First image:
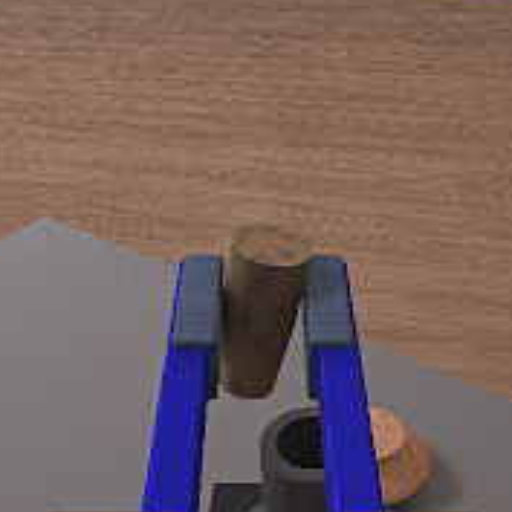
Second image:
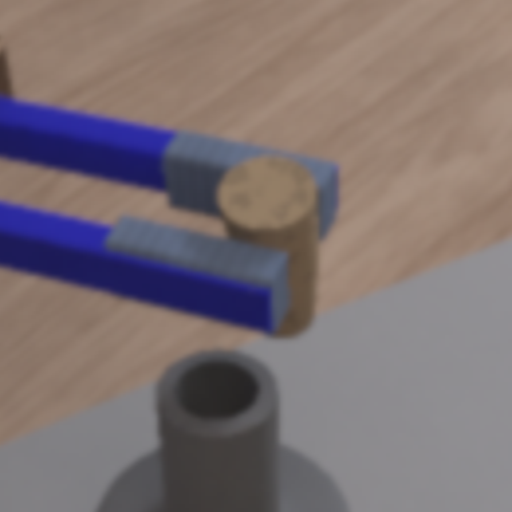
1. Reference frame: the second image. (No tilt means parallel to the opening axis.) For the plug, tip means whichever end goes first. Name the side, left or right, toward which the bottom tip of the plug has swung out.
right

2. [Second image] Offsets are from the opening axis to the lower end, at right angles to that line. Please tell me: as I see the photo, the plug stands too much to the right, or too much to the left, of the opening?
Too much to the right

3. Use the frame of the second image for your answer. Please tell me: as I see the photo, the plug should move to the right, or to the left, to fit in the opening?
To the left

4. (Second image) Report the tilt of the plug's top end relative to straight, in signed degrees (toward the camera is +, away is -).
+11°

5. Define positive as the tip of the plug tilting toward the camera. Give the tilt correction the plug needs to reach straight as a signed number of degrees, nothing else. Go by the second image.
11

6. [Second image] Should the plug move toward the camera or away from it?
toward

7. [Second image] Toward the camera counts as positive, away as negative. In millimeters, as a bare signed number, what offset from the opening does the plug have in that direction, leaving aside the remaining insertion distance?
-9.0

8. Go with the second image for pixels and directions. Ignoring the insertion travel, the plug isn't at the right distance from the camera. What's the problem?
It's too far from the camera.
